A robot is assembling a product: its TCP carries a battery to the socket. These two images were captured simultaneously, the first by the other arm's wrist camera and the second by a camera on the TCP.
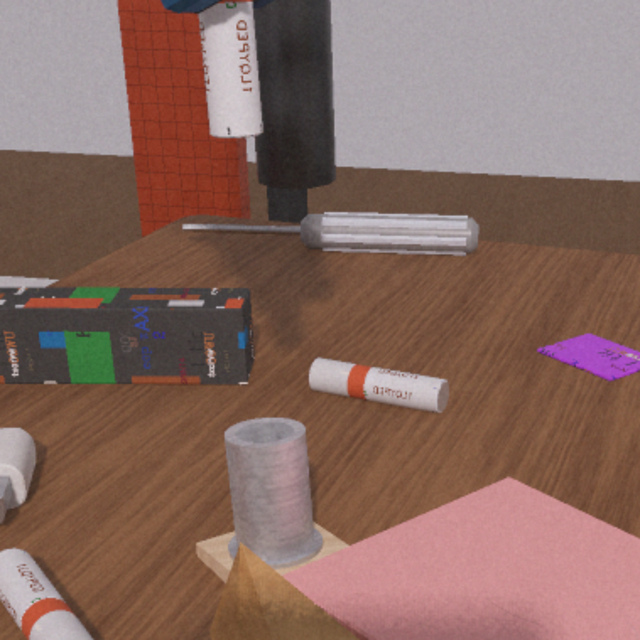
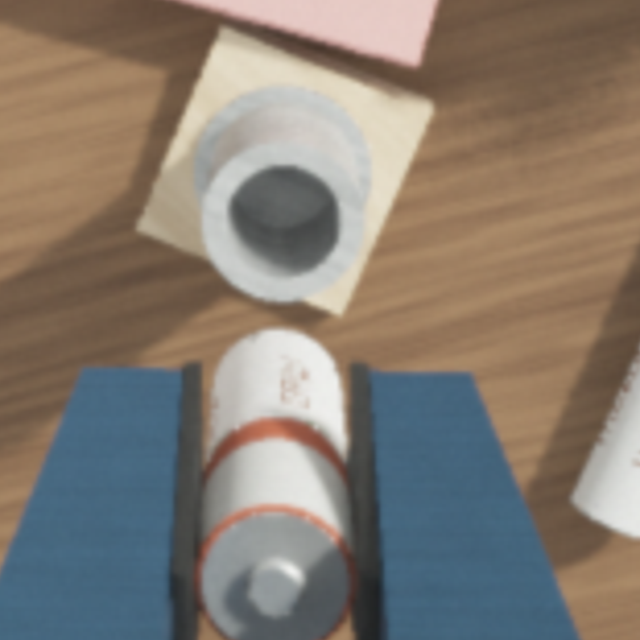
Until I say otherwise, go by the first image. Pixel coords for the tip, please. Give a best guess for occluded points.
[236, 134]
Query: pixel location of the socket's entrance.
[264, 431]
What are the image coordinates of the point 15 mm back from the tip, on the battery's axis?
[229, 55]
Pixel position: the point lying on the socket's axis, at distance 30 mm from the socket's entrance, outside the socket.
[252, 301]
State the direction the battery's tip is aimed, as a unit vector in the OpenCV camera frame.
[0.03, 0.90, 0.43]
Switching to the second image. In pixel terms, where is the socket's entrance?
[283, 221]
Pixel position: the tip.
[276, 390]
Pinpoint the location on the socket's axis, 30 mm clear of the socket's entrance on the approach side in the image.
[284, 286]
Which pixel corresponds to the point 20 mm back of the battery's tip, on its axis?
[276, 465]
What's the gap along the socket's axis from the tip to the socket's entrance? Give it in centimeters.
6.41 cm
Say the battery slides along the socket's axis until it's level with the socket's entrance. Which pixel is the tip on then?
[276, 226]
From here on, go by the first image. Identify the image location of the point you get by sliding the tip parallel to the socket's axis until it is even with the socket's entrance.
[265, 430]
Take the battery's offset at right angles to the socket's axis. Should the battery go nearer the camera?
Yes
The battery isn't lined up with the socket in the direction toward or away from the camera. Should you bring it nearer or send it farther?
Nearer
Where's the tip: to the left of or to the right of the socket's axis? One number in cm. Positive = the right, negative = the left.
+0.01
